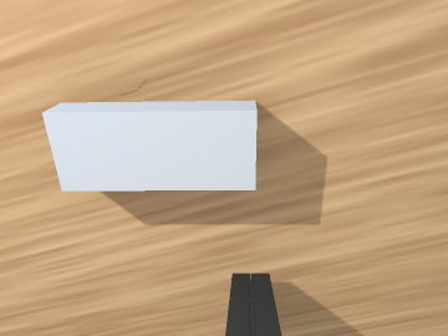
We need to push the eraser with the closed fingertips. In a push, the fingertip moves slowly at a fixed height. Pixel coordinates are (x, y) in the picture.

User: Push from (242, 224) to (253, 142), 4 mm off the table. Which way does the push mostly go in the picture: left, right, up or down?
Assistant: up

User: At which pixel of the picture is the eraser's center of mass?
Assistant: (157, 146)

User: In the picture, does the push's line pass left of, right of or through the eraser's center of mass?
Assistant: Right of it

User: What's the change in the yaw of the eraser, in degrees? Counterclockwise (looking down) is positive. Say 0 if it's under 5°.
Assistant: 32
